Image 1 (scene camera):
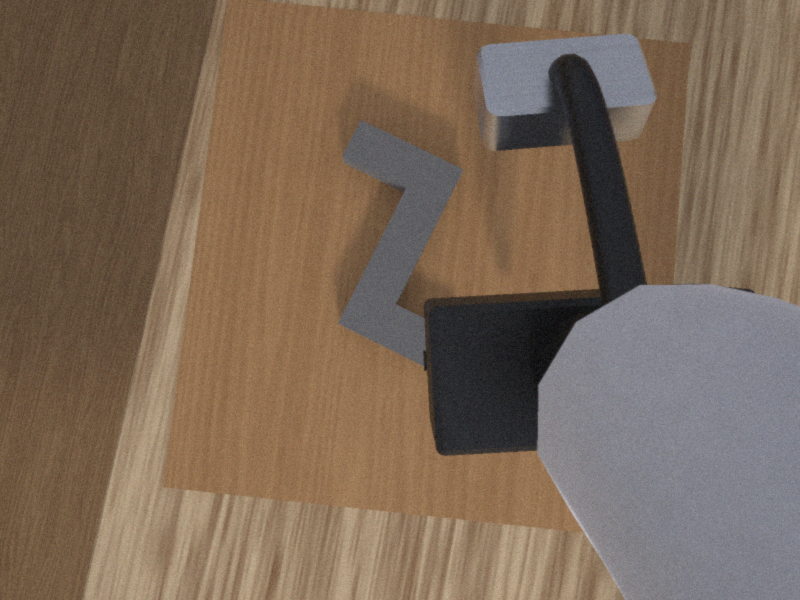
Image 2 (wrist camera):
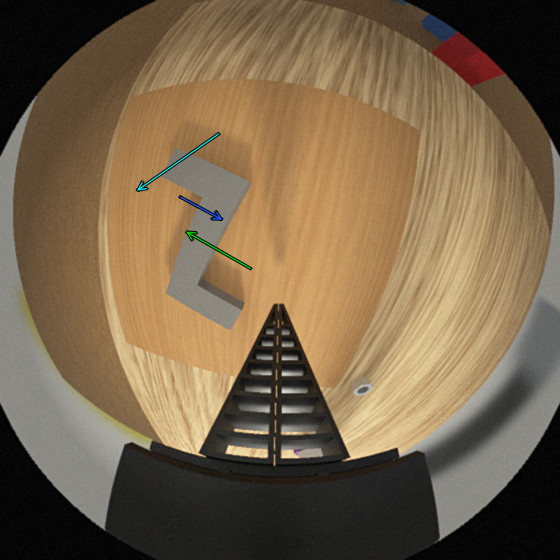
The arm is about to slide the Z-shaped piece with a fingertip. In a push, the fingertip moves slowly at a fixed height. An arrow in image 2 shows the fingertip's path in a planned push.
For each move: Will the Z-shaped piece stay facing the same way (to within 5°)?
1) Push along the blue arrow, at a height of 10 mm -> No
